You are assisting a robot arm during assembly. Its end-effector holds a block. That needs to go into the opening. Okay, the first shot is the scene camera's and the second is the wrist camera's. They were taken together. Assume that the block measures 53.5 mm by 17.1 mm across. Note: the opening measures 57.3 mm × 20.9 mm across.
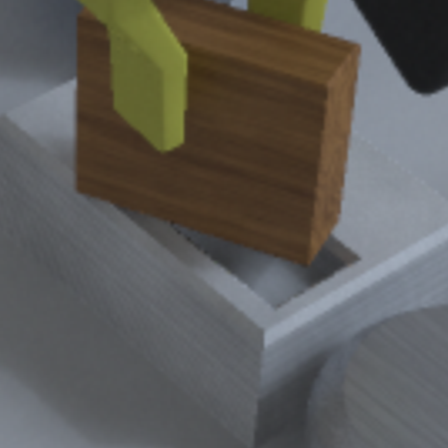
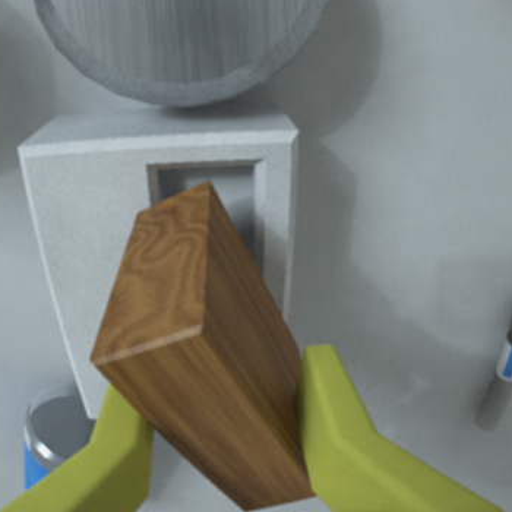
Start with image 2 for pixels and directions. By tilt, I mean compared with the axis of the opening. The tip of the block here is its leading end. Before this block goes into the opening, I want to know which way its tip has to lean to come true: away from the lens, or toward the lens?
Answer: Away from the lens
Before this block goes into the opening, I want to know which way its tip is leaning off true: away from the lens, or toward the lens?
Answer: Toward the lens
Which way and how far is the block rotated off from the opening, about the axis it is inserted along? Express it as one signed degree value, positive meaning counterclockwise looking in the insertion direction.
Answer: +24.4°
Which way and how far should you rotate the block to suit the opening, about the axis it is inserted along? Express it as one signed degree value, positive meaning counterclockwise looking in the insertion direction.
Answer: -24.4°
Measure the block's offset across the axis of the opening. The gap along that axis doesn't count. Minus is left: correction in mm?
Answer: -4 mm
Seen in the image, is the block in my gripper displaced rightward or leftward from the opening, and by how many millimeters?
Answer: Rightward, 4 mm
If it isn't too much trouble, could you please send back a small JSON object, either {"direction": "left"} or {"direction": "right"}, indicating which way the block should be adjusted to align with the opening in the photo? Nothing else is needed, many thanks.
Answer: {"direction": "left"}
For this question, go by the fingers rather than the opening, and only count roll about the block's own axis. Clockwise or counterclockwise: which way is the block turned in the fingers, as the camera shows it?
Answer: counterclockwise
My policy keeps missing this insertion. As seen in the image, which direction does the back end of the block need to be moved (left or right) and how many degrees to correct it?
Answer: Right, 2.4 degrees
